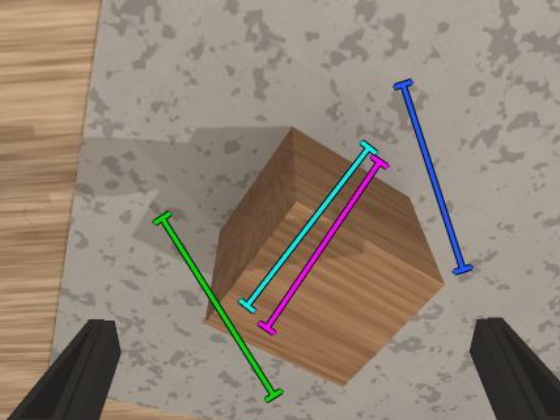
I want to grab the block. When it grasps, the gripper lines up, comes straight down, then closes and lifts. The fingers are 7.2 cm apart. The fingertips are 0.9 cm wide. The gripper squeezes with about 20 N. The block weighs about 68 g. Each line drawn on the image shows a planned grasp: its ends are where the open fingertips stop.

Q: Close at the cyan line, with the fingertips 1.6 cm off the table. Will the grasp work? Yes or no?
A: Yes
